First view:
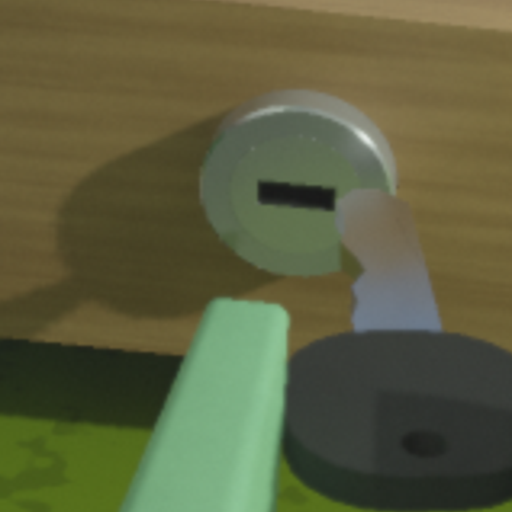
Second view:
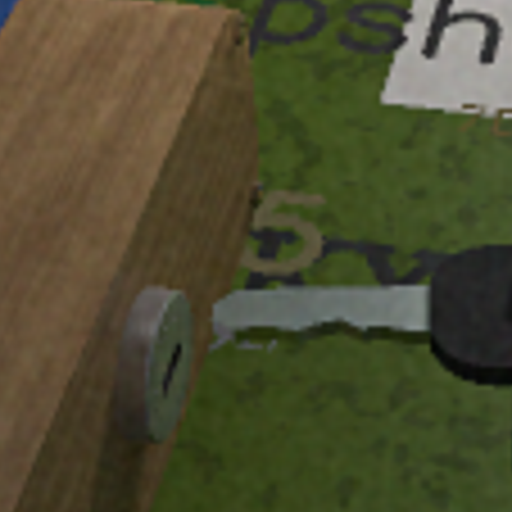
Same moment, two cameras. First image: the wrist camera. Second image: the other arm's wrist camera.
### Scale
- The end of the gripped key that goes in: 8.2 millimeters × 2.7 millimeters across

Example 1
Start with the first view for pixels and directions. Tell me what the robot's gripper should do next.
Tilt the gripped key's rear end 10 degrees left and 3 degrees farther from the camera, pivoting on its leading end. Move the gripped key 7.2 mm left and 3.4 mm farther from the camera. Then guide it straight in.
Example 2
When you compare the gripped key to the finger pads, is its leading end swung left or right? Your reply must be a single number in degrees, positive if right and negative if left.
-10
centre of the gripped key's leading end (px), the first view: (365, 200)
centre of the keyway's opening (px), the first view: (296, 195)
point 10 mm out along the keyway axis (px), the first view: (285, 241)
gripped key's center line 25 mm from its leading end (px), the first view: (392, 324)
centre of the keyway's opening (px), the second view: (171, 368)
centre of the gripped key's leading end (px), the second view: (213, 318)
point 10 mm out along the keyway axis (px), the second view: (243, 378)
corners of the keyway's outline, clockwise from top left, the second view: (178, 338), (181, 352), (163, 398), (161, 384)
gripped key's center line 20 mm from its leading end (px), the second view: (360, 315)
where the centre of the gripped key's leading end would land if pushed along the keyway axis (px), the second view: (184, 314)
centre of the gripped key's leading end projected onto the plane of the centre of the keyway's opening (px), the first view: (368, 182)
